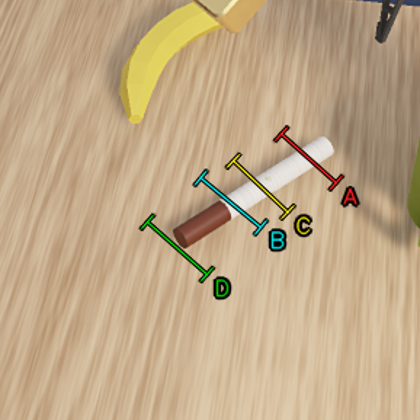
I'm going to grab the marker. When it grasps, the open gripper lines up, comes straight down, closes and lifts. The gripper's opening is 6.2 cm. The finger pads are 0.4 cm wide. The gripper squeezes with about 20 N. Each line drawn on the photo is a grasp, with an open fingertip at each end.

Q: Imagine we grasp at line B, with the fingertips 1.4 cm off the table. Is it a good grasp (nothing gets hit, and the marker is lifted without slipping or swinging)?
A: No
